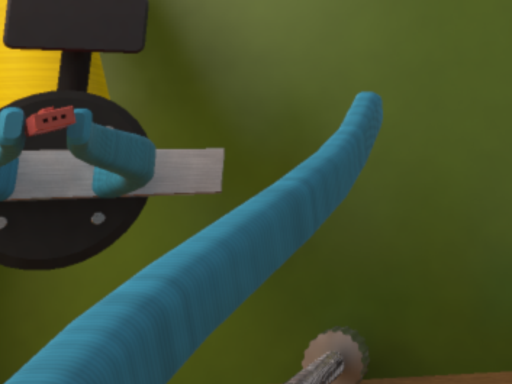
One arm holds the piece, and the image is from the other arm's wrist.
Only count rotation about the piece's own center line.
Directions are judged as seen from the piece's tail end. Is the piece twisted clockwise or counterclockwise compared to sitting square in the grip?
Clockwise
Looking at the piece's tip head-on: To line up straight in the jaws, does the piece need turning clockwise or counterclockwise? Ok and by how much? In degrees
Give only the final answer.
16° clockwise
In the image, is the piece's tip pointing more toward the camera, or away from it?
Toward
